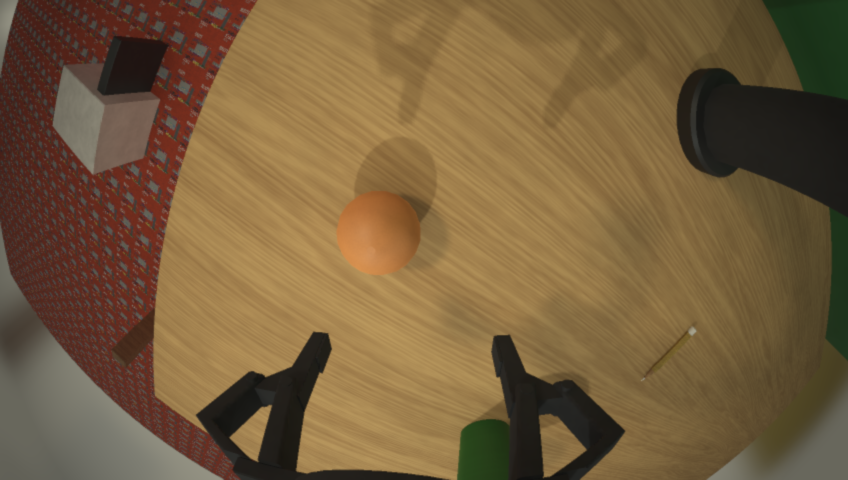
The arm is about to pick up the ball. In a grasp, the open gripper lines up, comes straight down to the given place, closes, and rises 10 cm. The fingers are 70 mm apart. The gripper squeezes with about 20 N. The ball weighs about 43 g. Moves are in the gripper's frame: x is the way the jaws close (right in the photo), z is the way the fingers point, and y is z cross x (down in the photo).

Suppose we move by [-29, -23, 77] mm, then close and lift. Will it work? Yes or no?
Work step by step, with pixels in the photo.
Open fingertips: [316, 228] and [426, 228]
Their height above the table: 25 mm
Way in: clear.
The fingers overlap it by 26 mm from their tips.
Width at the pads: 50 mm
Once gripped, the pads press on it head-on.
Weight: about 43 g
Center of mass: [378, 232], 3 mm horizontally from the middle of where it's gripped
The pads can hold that.
Answer: Yes
